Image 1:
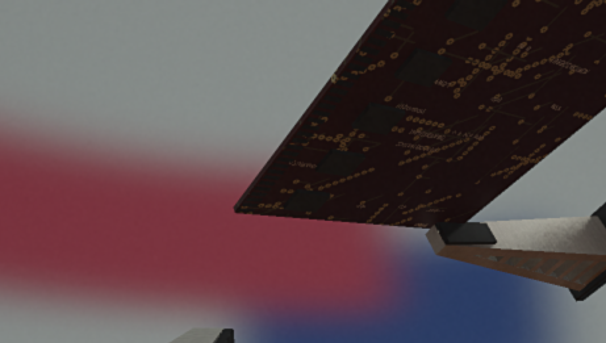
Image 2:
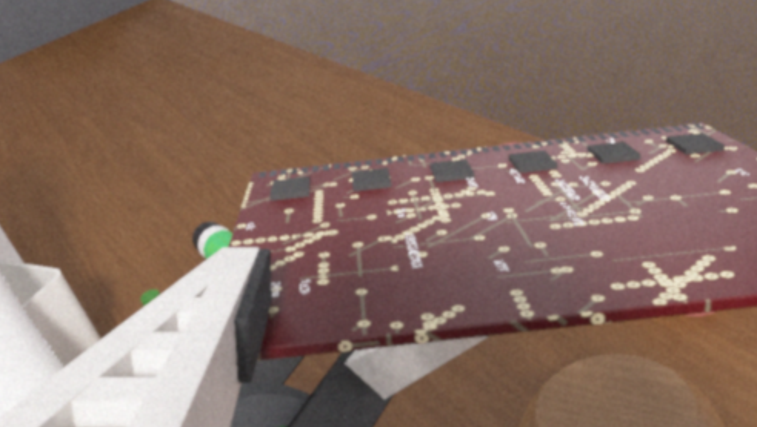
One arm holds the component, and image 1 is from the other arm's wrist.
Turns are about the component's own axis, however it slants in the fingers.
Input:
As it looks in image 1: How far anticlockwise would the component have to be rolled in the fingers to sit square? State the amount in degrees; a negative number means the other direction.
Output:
6
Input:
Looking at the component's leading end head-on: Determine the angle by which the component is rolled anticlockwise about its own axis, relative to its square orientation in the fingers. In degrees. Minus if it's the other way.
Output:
-6
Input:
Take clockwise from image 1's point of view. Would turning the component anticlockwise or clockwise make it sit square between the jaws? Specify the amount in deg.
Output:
anticlockwise, 6°
